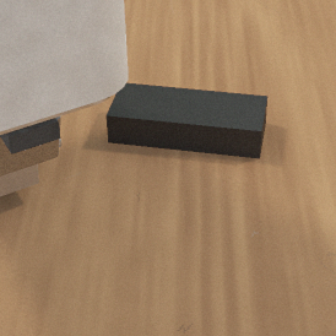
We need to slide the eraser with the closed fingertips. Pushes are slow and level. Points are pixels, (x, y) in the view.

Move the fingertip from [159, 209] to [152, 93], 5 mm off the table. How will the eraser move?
It slides, and turns clockwise by about 50° (seen from above).
